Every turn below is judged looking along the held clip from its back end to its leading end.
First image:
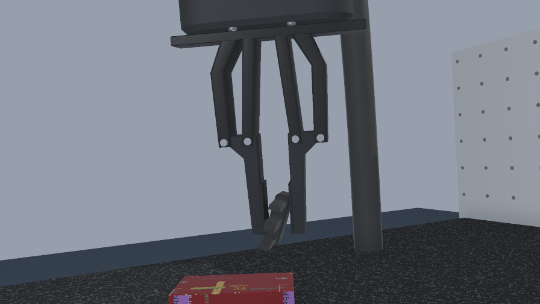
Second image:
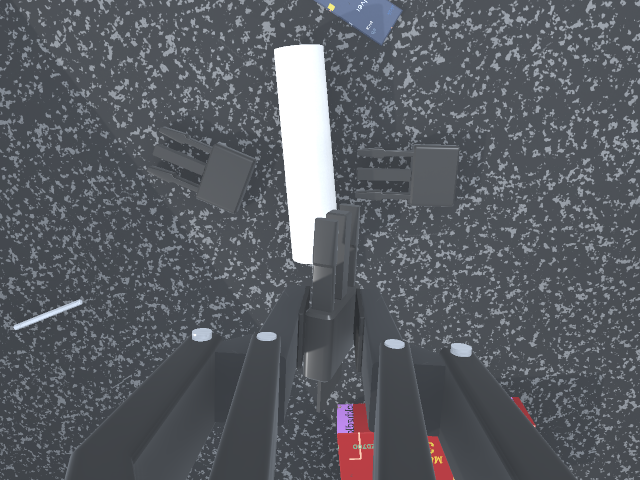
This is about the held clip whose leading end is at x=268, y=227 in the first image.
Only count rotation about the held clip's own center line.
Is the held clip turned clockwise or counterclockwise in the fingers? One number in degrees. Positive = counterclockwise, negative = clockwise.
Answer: 18
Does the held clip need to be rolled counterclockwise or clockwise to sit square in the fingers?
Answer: clockwise
